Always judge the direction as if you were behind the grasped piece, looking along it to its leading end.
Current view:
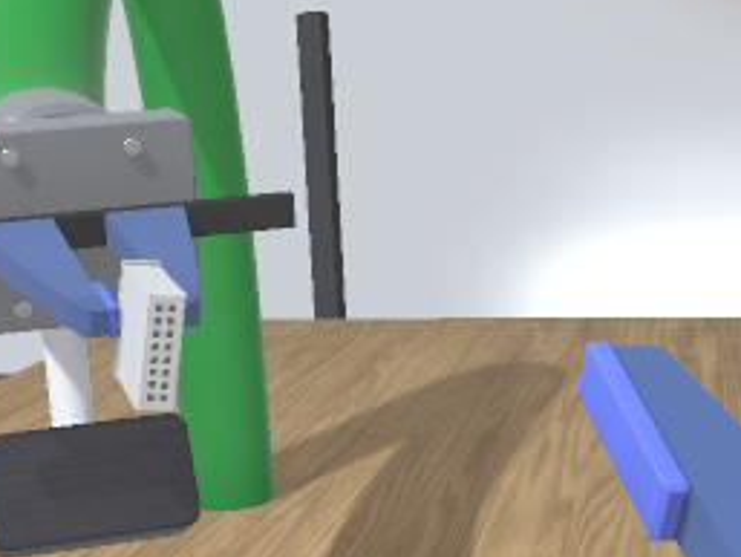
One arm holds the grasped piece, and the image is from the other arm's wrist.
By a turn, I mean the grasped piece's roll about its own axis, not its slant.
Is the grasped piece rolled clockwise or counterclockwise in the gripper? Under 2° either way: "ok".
Counterclockwise
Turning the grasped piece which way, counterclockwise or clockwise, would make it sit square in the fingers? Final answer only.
Clockwise
